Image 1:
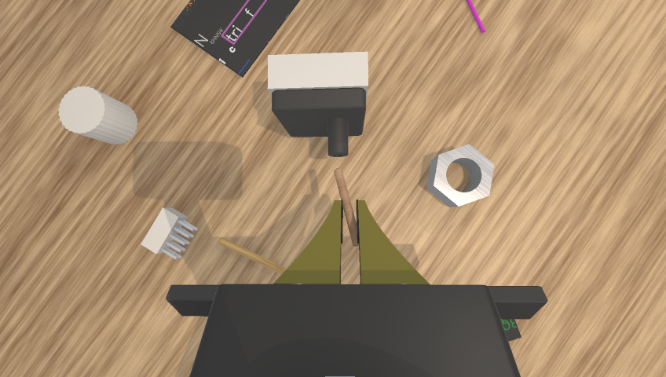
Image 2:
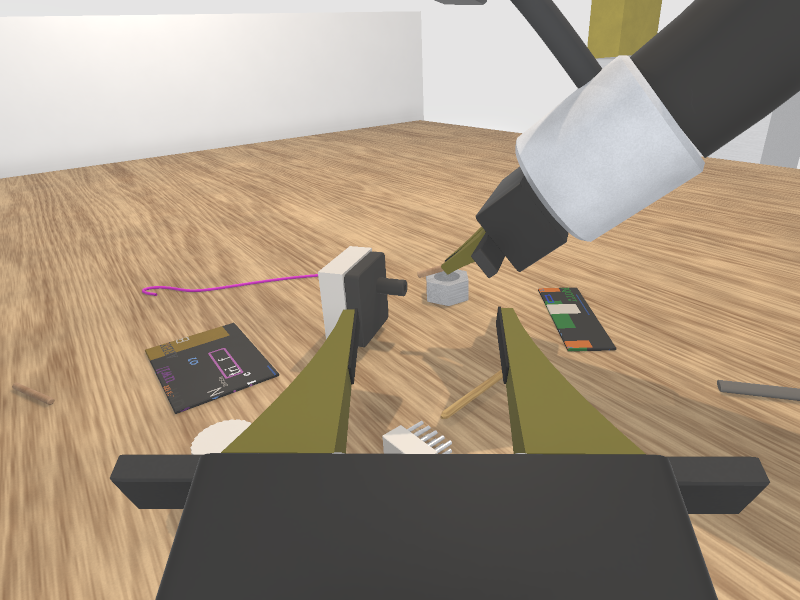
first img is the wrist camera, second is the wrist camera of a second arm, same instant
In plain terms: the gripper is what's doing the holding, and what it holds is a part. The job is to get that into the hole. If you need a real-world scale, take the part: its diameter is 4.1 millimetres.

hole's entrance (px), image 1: (338, 155)
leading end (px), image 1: (337, 169)
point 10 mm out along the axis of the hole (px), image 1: (338, 174)
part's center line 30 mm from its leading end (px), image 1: (352, 227)
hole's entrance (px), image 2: (405, 288)
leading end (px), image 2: (417, 275)
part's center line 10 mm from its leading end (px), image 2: (432, 270)
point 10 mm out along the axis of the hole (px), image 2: (419, 289)
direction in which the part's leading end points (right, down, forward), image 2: [-0.94, 0.26, 0.23]
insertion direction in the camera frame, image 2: [-0.94, -0.11, 0.32]
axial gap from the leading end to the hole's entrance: 9.2 mm
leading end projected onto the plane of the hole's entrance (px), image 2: (404, 273)
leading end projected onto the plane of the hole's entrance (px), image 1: (337, 151)
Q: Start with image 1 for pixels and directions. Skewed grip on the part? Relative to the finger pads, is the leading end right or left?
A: left
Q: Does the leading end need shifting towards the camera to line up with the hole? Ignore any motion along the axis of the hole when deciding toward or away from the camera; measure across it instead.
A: no
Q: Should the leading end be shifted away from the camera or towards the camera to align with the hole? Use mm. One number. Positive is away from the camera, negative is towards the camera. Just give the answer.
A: 10.1
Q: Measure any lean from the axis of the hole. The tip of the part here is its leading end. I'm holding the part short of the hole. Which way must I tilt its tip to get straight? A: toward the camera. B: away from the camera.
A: A
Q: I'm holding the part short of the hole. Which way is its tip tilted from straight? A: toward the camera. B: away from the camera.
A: B
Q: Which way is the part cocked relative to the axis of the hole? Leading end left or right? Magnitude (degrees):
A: left, 13°
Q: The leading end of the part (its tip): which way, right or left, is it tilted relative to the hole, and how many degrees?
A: Left, 13°
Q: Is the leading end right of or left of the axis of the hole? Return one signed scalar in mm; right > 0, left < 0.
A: -0.3
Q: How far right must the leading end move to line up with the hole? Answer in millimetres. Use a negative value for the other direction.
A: 0.3
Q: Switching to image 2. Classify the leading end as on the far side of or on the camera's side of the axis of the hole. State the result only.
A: camera's side
